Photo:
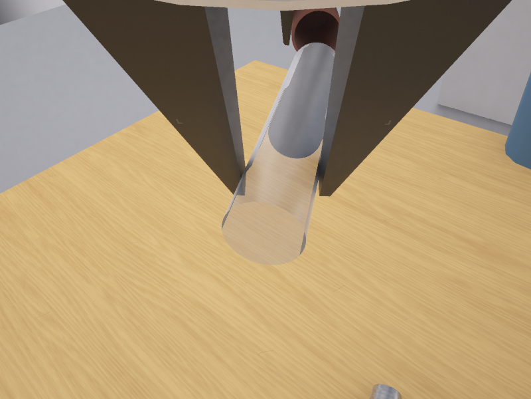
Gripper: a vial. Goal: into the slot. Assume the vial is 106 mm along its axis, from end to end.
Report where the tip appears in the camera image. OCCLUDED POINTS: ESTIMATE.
(316, 66)
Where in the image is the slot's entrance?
(317, 35)
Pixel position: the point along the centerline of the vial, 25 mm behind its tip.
(308, 90)
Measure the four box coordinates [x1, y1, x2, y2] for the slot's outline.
[294, 10, 340, 58]
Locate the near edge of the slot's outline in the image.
(313, 11)
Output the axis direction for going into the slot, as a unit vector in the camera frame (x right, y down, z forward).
[0.03, -0.64, 0.77]
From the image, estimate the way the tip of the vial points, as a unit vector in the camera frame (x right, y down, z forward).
[0.21, -0.63, 0.75]
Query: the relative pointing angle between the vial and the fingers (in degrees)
67
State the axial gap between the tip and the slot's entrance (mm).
24.4
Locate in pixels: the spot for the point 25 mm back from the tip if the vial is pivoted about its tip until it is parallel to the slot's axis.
(320, 91)
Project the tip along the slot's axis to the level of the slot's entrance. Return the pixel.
(313, 46)
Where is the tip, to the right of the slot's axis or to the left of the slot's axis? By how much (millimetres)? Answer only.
2.6 mm left
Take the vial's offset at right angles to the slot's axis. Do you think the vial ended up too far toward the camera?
No
